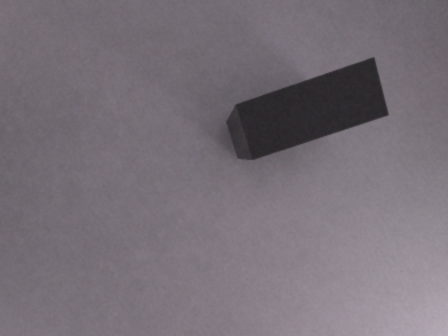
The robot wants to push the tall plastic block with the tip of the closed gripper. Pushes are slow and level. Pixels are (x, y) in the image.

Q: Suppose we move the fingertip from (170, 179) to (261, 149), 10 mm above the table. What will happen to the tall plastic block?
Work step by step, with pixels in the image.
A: In the image, it goes mostly right.
The center of mass is at (290, 119). Projected to the push's height, it's at (279, 124).
The push's line passes below the center of mass.
Pushing right, below the center of mass, turns it counterclockwise.
Answer: It slides, and turns counterclockwise by about 20° (seen from above).
